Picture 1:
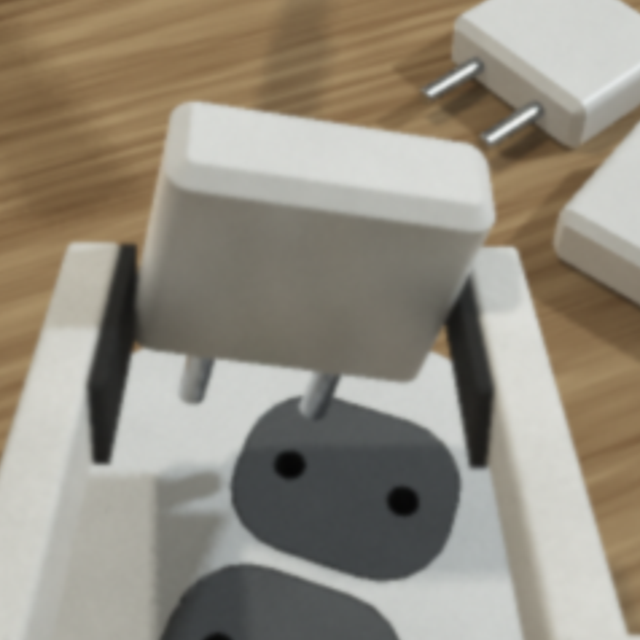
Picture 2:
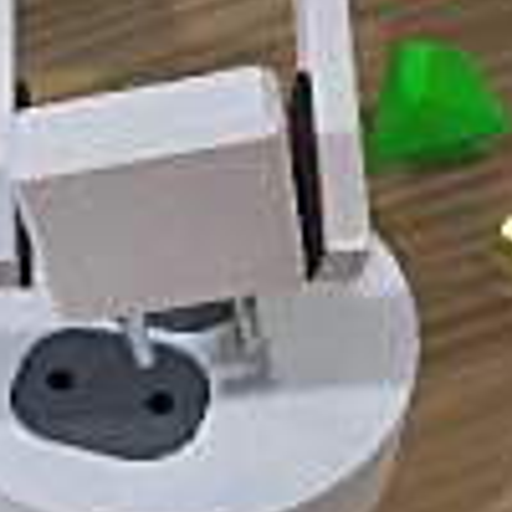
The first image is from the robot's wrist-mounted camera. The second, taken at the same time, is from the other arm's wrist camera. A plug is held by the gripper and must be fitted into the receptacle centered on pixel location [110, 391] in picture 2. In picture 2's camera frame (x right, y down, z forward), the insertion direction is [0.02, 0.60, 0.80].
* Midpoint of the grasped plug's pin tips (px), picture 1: (252, 402)
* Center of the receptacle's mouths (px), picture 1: (345, 482)
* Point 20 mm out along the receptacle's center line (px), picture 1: (350, 415)
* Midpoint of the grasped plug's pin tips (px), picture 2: (196, 350)
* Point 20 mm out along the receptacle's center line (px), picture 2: (111, 318)
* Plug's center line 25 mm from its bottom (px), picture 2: (173, 254)
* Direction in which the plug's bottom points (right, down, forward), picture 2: [0.22, 0.57, 0.79]
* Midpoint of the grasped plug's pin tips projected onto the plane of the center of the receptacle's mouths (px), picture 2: (192, 408)
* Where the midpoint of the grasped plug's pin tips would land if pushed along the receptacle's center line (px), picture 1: (254, 456)

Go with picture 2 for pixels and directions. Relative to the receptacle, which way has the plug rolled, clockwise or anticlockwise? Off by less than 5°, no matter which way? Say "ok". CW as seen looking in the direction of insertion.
Anticlockwise

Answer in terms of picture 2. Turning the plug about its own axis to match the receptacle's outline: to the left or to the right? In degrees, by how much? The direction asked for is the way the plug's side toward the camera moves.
19° left

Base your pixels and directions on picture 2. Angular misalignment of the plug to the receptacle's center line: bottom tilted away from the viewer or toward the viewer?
Away

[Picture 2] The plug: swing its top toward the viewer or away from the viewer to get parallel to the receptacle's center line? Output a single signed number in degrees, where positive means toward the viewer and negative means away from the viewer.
-2

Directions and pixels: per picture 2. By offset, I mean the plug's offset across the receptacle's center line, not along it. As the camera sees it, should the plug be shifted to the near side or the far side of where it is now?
the far side

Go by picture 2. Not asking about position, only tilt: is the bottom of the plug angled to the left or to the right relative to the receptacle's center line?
Right
